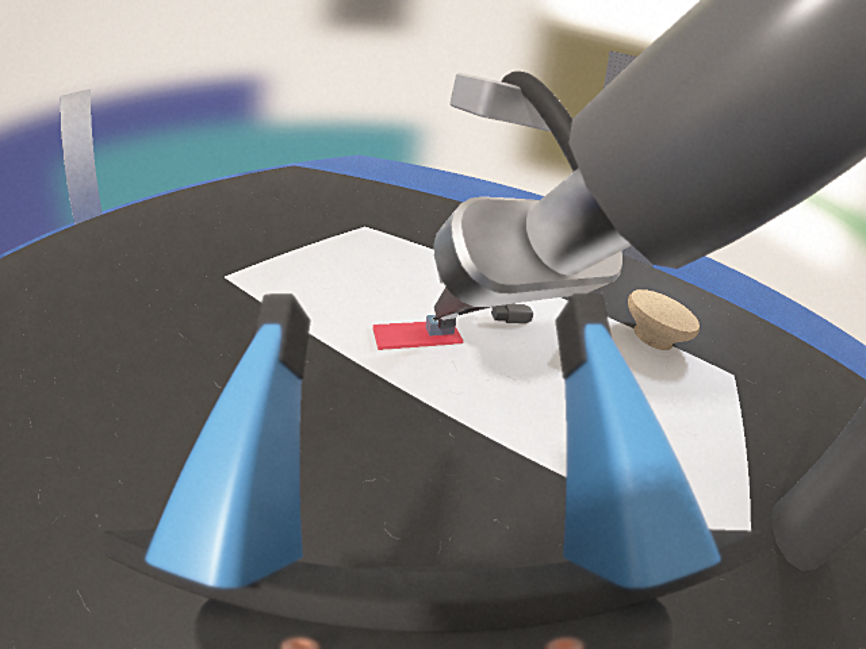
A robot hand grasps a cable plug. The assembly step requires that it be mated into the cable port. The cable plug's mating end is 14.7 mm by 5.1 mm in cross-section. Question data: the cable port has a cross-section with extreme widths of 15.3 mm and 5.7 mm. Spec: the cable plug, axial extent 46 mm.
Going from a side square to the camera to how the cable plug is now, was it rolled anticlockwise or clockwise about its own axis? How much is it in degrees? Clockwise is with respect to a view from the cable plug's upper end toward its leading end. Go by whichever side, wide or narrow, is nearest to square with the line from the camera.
Can't tell exactly from this view: somewhere between 12.0° anticlockwise and 49.0° anticlockwise. I'd look again from closer, or from another side.
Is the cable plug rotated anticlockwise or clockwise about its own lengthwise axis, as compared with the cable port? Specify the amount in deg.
Hard to tell from this view: somewhere between 24.0° clockwise and 14.0° anticlockwise. I'd look again from closer, or from another side.
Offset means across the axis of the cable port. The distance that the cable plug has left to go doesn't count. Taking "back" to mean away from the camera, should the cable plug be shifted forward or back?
back
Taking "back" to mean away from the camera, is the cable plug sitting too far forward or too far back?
too far forward
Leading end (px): (446, 326)
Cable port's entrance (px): (441, 318)
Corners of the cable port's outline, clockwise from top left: (432, 317), (448, 316), (450, 320), (434, 320)
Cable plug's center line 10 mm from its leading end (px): (447, 317)
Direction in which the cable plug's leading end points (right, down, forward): [-0.11, 0.83, 0.54]
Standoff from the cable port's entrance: 1.0 mm
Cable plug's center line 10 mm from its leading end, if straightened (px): (447, 317)
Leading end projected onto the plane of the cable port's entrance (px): (446, 327)
